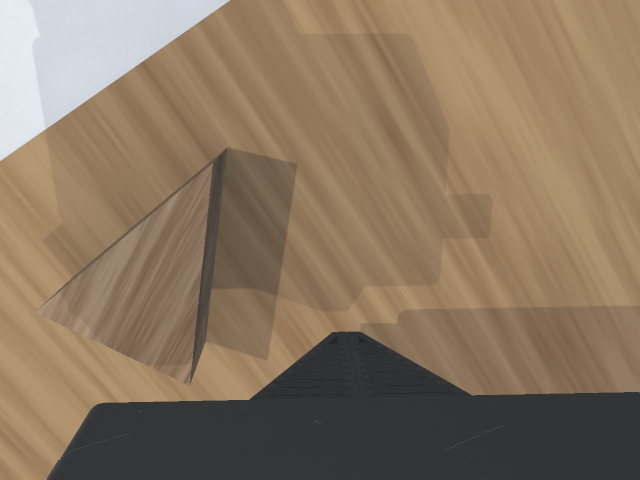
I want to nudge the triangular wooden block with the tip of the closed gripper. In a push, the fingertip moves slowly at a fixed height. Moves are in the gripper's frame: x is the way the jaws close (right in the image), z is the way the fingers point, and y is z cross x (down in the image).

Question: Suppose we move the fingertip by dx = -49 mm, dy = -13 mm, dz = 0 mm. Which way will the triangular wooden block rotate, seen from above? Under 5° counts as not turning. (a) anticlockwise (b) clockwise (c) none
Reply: b
